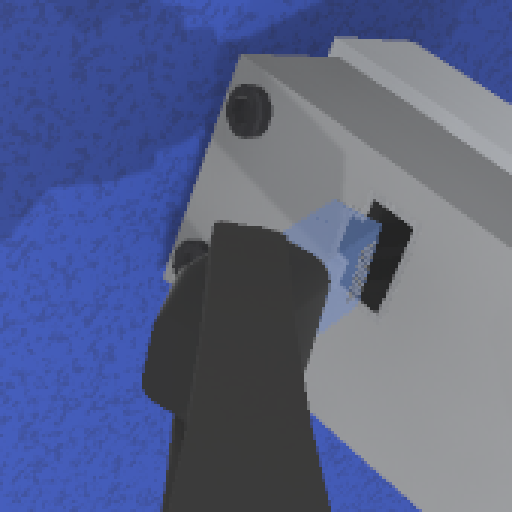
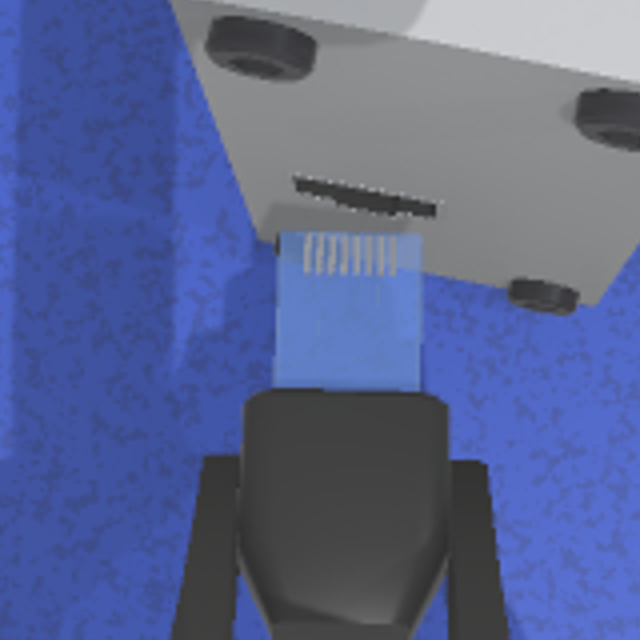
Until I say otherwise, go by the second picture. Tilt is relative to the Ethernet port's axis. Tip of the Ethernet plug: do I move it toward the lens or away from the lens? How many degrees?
Toward the lens, 17°
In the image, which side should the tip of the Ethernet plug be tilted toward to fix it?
Right
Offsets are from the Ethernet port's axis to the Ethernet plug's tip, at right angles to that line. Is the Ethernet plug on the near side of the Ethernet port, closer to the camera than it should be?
No
